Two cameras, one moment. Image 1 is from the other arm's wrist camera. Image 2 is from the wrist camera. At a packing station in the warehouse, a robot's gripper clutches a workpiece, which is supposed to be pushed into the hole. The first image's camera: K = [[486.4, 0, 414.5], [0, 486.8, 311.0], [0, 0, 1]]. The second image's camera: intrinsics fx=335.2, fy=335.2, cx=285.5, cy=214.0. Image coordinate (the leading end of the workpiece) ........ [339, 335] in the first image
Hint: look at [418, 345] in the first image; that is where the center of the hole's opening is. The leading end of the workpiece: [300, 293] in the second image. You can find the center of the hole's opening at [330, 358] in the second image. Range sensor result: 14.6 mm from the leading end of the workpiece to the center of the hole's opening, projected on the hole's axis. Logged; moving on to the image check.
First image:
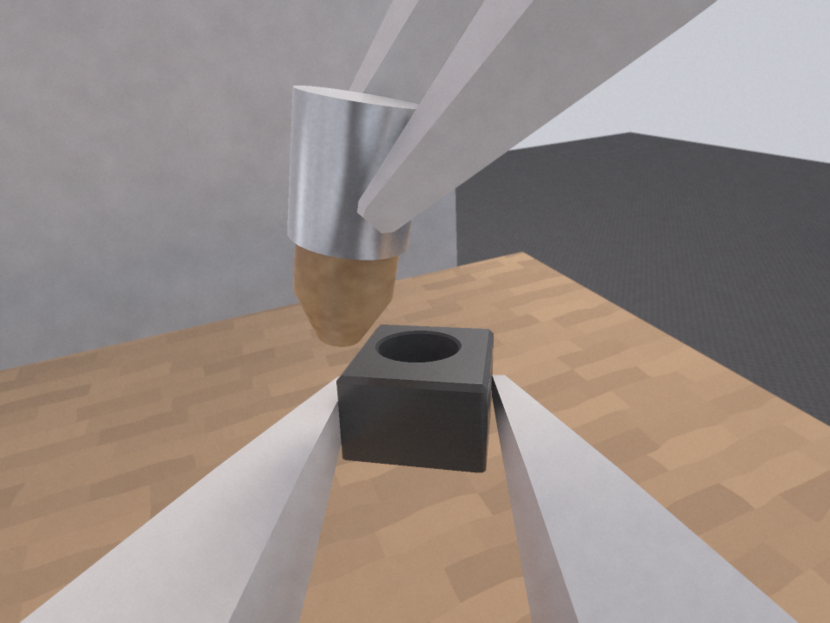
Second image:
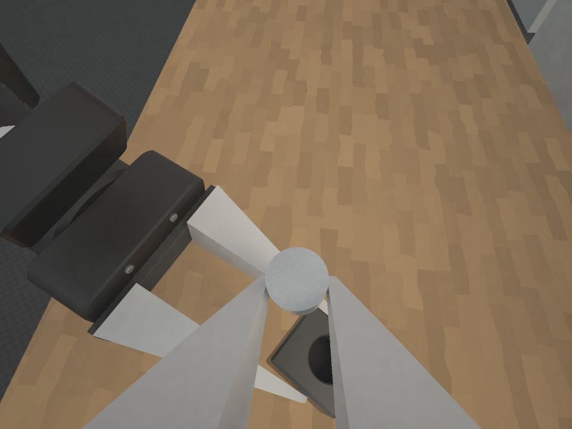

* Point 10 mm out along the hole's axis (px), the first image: [417, 311]
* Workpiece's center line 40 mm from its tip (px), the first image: [358, 140]
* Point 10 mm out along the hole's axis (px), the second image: [336, 357]
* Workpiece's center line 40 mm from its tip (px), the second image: [297, 281]
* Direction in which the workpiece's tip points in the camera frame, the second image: [0.06, 0.34, 0.94]
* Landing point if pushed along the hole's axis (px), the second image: [294, 299]
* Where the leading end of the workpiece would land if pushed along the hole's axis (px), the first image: [343, 396]

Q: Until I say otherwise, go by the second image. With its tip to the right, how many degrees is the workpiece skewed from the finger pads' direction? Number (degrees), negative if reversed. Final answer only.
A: 0

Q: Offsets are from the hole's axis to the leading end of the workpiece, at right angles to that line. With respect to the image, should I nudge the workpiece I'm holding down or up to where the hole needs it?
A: down

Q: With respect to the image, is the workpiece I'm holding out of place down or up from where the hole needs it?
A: up

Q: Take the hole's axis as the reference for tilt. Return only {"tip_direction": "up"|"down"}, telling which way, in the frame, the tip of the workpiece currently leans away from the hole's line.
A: {"tip_direction": "up"}

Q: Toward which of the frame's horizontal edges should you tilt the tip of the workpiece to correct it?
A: Toward the bottom edge

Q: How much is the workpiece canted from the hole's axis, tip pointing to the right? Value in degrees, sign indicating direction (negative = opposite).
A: 13
